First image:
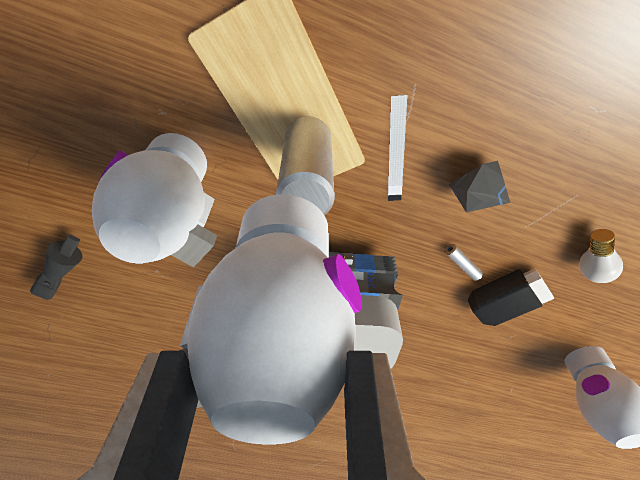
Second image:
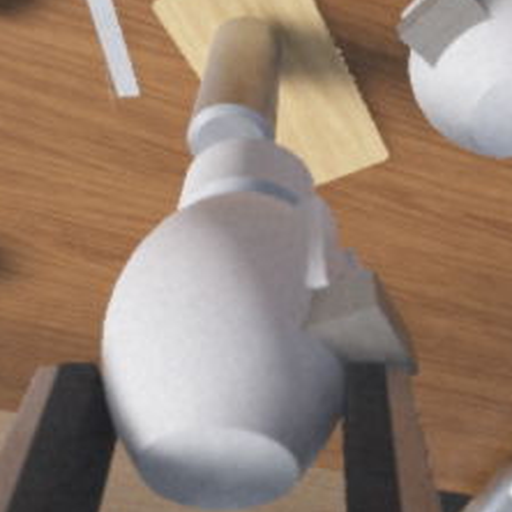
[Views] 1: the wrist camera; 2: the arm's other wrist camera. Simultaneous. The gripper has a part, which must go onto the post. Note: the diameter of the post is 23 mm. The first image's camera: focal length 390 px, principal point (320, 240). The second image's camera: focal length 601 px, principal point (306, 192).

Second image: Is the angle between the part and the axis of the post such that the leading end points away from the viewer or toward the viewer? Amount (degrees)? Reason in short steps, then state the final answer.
Leading end at (250, 192)
50 mm back along its center line: (230, 371)
If it were straight, that would be at (229, 379)
The difference has a component of 7.7 px toward the viewer
At about 3.38 px/mm, that's 7.7 / 3.38 = 2.3 mm
Its tail end leans asin(2.3 / 50) = 3° that way, so its leading end points away from the viewer
Answer: away, 3°
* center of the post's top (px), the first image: (304, 200)
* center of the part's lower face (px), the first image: (285, 229)
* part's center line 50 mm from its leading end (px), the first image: (271, 355)
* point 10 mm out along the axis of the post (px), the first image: (304, 215)
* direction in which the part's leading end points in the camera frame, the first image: [0.00, -0.67, 0.74]
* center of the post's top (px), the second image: (230, 146)
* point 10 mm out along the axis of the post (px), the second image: (226, 170)
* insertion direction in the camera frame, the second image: [0.00, -0.64, 0.77]
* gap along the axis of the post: 18.2 mm
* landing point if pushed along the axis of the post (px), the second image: (255, 147)
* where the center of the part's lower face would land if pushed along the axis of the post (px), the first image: (288, 200)
